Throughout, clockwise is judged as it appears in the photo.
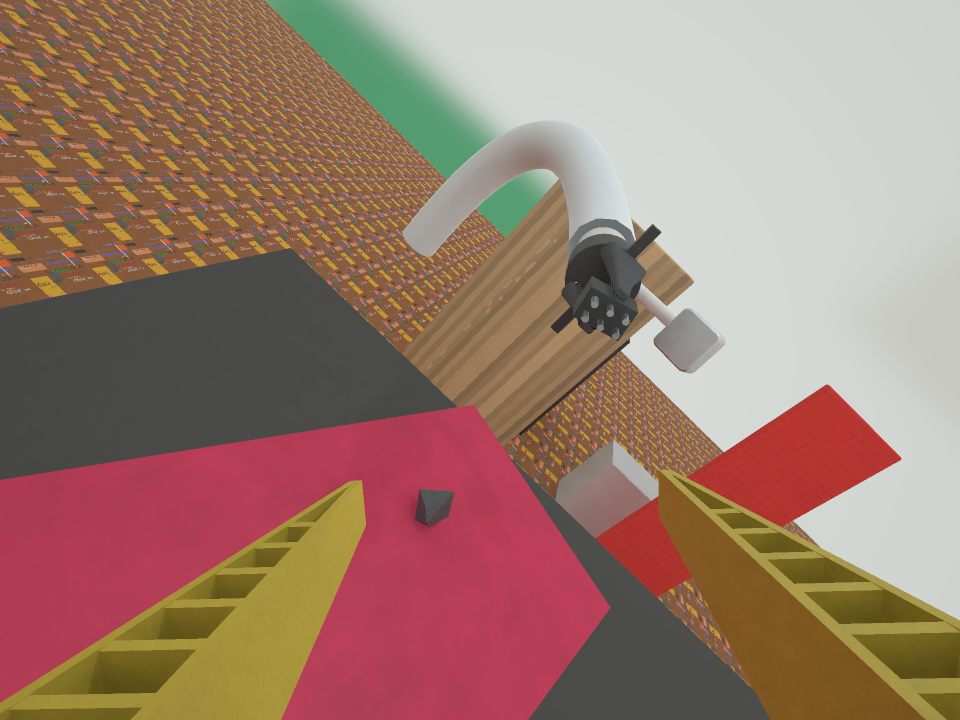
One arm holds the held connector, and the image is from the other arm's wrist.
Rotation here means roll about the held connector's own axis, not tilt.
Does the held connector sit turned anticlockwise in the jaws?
yes
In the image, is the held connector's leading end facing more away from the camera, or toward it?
toward
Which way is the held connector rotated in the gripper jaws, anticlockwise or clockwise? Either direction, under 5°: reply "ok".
anticlockwise
